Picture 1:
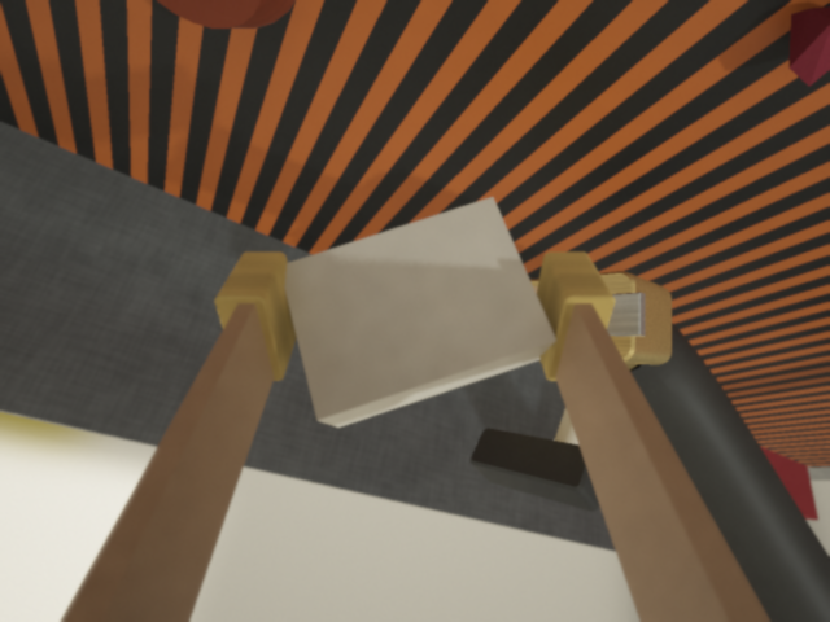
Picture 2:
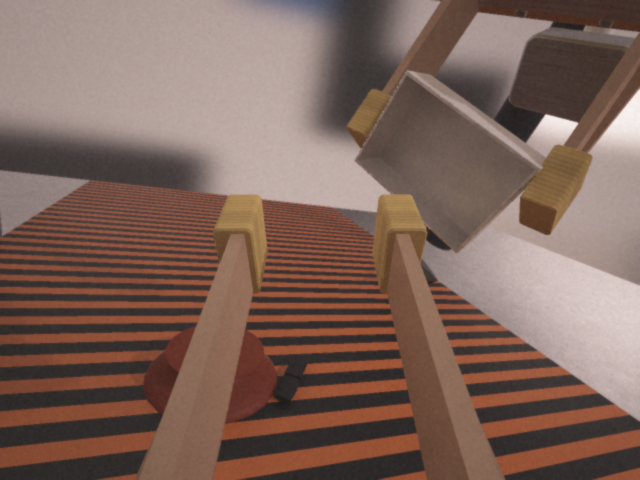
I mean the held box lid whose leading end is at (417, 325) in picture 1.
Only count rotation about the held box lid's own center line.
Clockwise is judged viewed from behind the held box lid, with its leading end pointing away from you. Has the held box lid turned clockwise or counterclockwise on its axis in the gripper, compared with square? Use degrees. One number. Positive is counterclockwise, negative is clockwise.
18
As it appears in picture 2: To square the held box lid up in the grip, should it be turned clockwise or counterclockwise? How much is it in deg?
18° counterclockwise
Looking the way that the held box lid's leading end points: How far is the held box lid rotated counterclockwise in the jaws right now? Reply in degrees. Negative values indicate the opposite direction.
18
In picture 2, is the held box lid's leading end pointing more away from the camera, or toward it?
toward
